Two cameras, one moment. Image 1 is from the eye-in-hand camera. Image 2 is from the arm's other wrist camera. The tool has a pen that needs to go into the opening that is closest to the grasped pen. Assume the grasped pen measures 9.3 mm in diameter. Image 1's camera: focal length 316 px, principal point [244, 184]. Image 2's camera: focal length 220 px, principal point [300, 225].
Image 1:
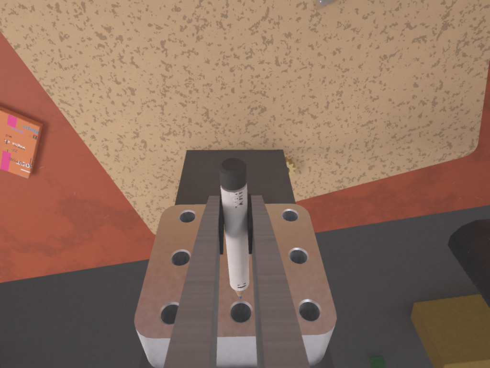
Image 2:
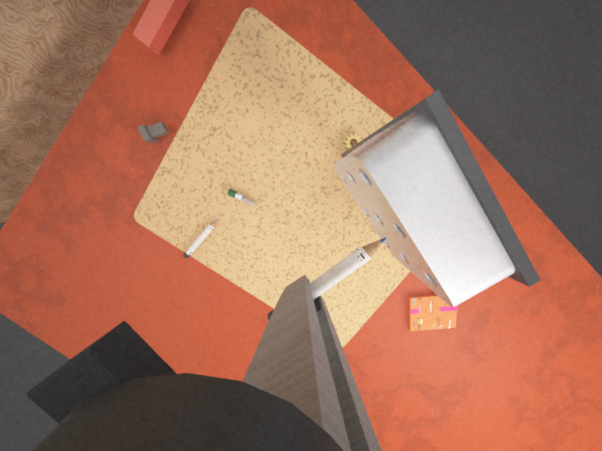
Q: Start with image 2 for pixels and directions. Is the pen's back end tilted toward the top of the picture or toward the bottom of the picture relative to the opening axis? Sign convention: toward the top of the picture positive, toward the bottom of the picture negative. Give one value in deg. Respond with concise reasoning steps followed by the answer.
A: Leading end at [385, 237]
50 mm back along its center line: [316, 287]
If it were straight, that would be at [314, 283]
The difference has a component of 4.5 px toward the bottom of the picture
At about 1.71 px/mm, that's 4.5 / 1.71 = 2.6 mm
Its back end leans asin(2.6 / 50) = 3° that way, so its leading end points toward the top of the picture
Final answer: -3
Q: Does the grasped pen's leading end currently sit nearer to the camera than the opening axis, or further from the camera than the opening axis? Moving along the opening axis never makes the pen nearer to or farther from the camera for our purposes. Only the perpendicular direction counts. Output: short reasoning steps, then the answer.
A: Image 2: leading end at [385, 237], opening at [399, 231]
Image 1: leading end at [240, 297], opening at [240, 311]
Let g be the gap along the axis, d the offset away from image 2's camera, and s the offset downward in image 2
s ≈ -1.0 mm
In image 2 it looks 8.2 mm out along the axis: 0.98 g + 0.2 d = 8.2
In image 1 it looks 6.5 mm out along the axis: 0.5 g + 0.78 d - 0.37 s = 6.5
Solving: g = 7.8 mm, d = 2.9 mm
Final answer: further
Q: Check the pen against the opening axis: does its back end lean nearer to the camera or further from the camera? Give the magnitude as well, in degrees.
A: nearer, 2 degrees
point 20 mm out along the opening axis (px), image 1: [241, 288]
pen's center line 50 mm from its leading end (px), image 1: [236, 233]
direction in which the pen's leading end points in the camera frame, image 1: [0.02, 0.76, 0.65]
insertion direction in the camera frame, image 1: [-0.01, 0.79, 0.61]
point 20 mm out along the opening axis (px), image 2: [369, 250]
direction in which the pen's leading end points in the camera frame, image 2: [0.79, -0.60, -0.09]
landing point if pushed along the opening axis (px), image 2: [397, 230]
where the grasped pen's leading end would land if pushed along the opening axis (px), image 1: [240, 306]
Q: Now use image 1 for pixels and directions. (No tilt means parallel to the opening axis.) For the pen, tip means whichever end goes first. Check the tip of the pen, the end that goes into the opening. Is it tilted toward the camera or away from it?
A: Away from it
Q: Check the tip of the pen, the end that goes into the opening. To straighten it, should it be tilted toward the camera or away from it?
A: Toward the camera
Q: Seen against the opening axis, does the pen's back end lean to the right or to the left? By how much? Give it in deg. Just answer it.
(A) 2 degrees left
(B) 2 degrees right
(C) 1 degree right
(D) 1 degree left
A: A
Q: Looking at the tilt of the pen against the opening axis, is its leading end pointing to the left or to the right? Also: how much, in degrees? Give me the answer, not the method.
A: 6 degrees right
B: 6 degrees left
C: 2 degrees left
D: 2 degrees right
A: D
